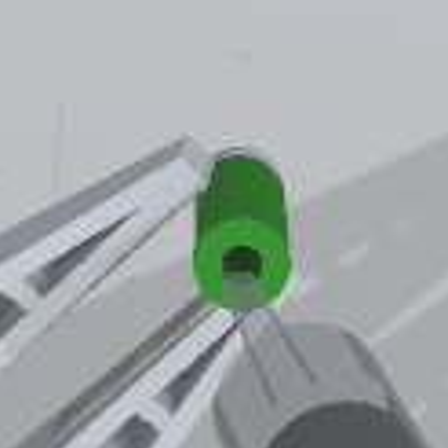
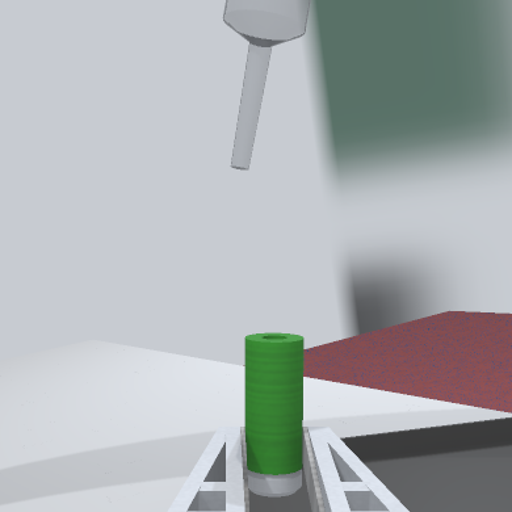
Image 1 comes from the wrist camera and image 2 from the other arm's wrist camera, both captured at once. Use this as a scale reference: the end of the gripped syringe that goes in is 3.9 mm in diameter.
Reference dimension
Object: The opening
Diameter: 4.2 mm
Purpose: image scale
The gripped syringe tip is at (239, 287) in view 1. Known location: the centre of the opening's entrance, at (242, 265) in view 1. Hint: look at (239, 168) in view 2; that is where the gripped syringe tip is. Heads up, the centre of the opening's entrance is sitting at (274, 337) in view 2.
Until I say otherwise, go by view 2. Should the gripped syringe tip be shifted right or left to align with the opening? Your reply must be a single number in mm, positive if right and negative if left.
6.0

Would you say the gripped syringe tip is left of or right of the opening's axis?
left

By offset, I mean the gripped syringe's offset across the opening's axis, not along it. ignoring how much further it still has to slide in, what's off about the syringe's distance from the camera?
it's too far

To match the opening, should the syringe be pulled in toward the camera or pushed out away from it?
Pulled in

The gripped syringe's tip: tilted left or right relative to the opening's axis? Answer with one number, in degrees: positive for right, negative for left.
-9

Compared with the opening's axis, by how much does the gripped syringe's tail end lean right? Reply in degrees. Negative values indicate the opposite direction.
9

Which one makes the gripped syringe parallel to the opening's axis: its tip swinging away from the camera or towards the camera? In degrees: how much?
away, 6°

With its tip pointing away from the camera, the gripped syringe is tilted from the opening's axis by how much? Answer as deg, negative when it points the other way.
-6
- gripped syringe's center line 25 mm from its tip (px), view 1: (303, 410)
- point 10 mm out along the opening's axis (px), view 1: (243, 300)
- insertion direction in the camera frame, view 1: [-0.07, -0.41, 0.91]
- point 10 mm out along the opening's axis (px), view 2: (275, 277)
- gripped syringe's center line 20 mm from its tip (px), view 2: (260, 49)
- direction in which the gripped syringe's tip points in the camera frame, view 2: [-0.17, 0.99, 0.03]
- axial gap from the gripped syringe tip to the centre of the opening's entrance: 27.9 mm
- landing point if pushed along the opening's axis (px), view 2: (239, 332)
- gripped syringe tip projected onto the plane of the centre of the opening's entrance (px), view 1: (237, 191)
